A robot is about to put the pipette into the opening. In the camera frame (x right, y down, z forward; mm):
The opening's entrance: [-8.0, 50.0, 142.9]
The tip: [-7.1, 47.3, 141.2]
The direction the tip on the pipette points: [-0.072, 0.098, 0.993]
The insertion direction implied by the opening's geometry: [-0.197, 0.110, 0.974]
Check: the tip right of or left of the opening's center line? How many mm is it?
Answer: 0.5 mm right
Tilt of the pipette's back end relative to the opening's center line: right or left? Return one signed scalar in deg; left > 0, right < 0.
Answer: 7
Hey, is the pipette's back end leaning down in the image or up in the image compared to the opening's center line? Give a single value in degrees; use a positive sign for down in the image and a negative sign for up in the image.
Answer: 1
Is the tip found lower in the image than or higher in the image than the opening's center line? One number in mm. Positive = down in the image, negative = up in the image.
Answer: -2.6
